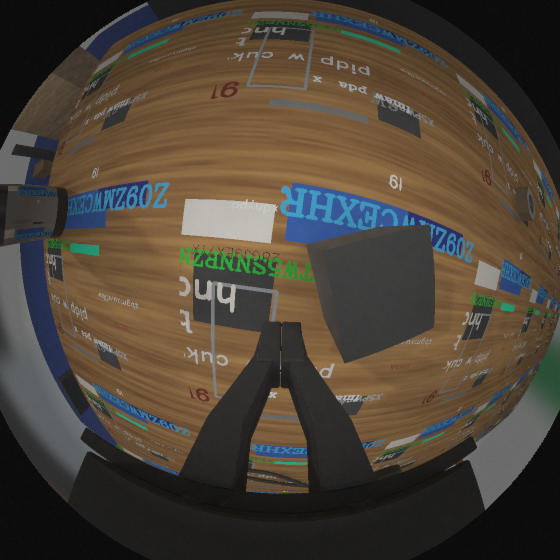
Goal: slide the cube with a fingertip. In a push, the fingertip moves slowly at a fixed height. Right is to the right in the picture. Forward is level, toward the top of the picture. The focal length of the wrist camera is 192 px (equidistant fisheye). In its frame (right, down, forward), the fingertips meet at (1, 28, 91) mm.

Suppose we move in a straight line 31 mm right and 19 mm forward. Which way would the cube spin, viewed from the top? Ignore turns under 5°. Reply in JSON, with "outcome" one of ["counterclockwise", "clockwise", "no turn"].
{"outcome": "no turn"}

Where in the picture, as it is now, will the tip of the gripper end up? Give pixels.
(346, 300)

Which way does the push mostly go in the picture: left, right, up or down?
right

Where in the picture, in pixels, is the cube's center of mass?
(368, 282)

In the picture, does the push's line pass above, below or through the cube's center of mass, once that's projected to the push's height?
Through it

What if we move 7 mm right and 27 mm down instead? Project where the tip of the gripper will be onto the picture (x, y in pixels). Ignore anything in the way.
(292, 315)

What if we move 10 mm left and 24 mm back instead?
(262, 373)
